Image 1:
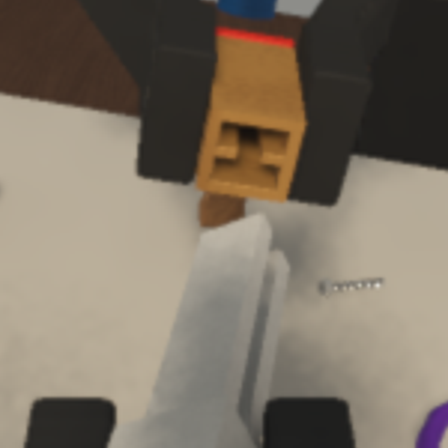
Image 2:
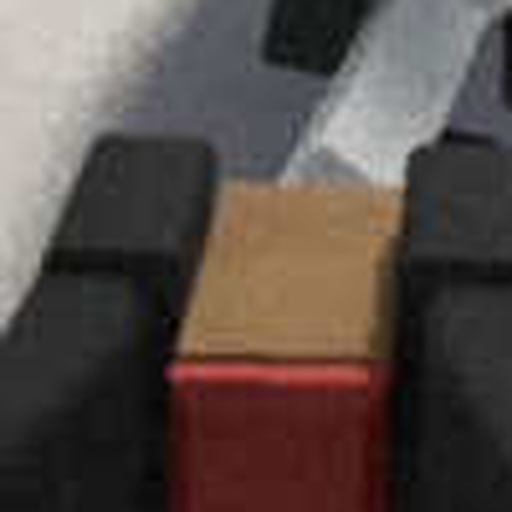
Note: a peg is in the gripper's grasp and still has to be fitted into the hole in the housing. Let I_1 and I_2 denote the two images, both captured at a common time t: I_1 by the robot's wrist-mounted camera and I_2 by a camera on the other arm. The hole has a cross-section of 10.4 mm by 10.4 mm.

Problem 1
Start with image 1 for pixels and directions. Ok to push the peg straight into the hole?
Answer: Not yet. Swing the peg's tail end 8.0 deg to the right and 5.4 deg away from the viewer, pivoting on its tip. Roll it 35.6 deg clockwise, as seen from its tail end. Move the peg 1.3 mm to the right and 4.0 mm toward the viewer. Then push it straight in.
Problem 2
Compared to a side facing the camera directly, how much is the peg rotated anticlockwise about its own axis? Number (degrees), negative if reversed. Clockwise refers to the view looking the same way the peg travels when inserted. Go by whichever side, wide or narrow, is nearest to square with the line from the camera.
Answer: 35.6
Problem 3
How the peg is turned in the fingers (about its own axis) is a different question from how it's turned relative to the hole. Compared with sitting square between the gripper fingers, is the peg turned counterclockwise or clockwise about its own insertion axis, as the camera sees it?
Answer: Counterclockwise
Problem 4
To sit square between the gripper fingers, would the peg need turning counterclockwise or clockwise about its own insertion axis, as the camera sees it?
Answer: Clockwise
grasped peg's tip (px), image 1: [246, 249]
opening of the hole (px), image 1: [249, 157]
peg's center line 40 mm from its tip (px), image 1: [204, 424]
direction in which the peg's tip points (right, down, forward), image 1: [0.16, -0.50, 0.85]
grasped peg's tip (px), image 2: [333, 213]
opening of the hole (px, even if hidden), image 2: [314, 268]
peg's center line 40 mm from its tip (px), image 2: [421, 32]
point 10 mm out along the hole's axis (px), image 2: [323, 213]
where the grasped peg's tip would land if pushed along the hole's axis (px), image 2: [315, 316]
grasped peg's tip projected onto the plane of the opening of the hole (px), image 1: [242, 180]
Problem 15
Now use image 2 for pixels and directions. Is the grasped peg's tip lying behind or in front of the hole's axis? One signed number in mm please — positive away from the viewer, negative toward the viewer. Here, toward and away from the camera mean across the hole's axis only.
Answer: 4.1
